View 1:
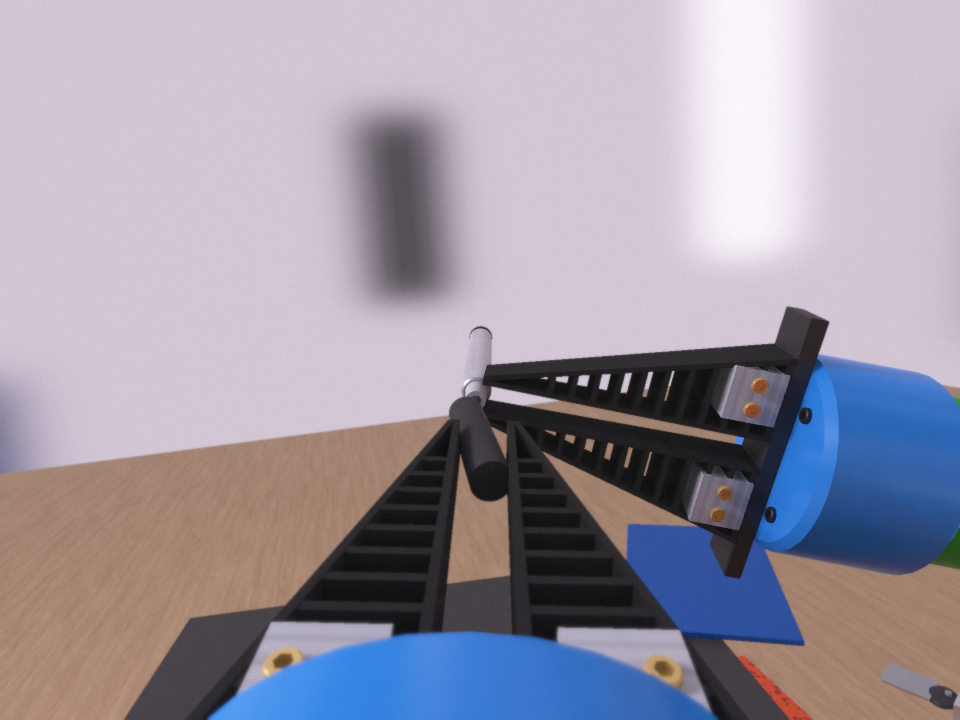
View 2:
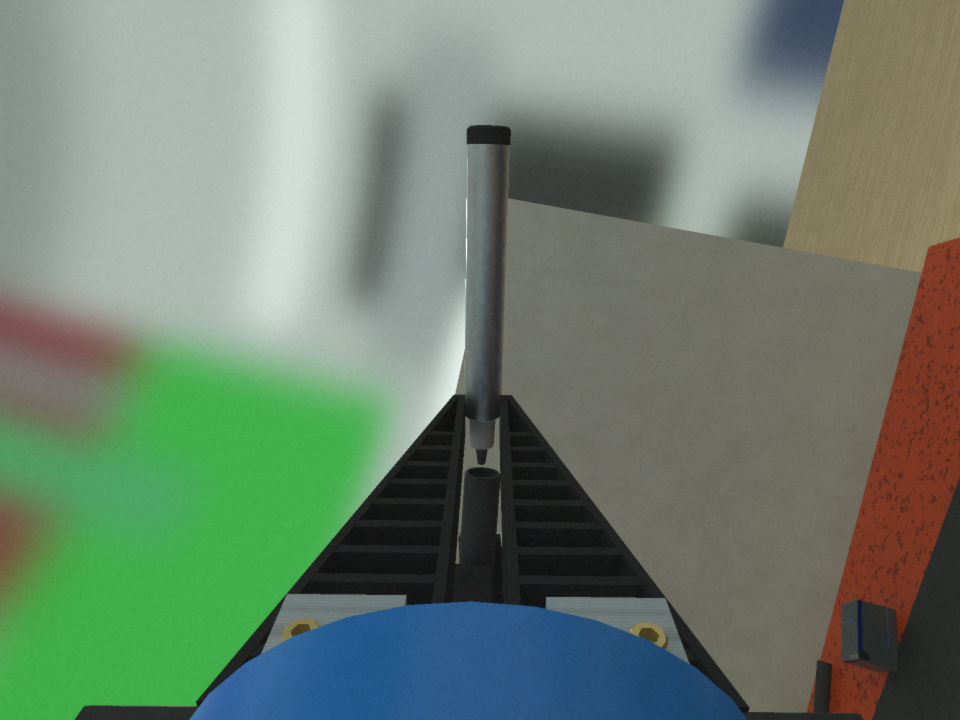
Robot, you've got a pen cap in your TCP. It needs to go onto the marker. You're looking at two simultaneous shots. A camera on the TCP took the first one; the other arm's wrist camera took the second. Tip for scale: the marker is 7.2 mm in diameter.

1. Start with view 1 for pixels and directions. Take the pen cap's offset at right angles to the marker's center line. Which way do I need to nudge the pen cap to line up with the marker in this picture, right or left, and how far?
Right, 2.7 mm
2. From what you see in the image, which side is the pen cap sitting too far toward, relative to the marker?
The left
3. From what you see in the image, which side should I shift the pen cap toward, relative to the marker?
The right
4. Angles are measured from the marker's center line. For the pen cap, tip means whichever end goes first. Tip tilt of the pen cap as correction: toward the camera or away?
As correction, the tip should be tilted 2° toward the camera.
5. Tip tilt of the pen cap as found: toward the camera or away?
As found, the tip is tilted 2° away from the camera.
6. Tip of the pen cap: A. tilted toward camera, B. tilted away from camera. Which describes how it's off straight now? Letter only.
B
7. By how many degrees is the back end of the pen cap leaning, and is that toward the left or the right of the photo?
10°, toward the right.
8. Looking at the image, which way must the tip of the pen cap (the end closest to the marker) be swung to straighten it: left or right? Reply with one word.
right
